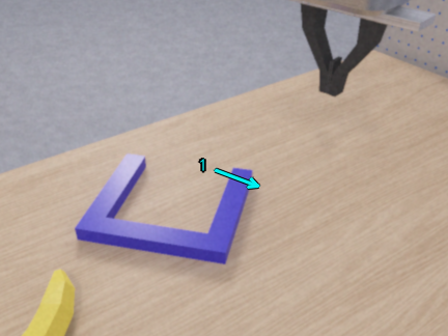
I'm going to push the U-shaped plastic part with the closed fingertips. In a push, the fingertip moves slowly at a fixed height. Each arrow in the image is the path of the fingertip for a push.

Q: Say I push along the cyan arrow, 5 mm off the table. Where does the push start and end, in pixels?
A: From [216, 170] to [257, 186]

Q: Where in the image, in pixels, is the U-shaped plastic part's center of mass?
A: [165, 211]

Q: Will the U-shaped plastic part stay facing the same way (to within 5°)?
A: No.
